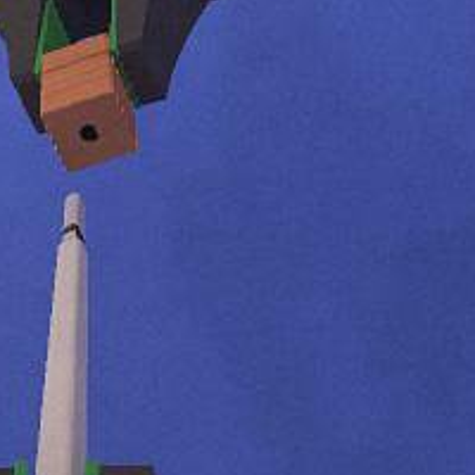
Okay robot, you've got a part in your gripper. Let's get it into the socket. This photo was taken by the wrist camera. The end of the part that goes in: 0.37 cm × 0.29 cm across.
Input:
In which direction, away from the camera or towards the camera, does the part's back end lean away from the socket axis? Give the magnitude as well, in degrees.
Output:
Towards, 5°
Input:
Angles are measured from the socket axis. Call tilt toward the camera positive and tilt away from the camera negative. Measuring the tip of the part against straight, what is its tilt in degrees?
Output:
-5°
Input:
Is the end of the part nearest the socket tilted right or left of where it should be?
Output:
right
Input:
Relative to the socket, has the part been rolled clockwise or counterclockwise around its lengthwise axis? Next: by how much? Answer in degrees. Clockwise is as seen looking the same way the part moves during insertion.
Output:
Can't tell exactly from this view: probably between 13° clockwise and 23° counterclockwise. A closer look or another angle would help.
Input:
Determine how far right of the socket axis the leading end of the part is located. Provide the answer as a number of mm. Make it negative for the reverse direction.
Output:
-3
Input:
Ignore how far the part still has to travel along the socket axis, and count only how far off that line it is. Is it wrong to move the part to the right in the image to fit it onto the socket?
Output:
No
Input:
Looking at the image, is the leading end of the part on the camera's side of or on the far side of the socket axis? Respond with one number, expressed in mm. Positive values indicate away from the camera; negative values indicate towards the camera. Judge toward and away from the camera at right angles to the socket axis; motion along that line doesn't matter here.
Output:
-4
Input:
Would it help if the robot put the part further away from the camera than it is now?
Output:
Yes
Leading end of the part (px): [76, 201]
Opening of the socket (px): [90, 133]
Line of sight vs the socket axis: 36°
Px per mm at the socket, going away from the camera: 4.1
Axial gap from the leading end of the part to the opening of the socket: 25 mm
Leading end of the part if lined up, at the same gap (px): [96, 219]
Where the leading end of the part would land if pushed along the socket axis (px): [72, 116]
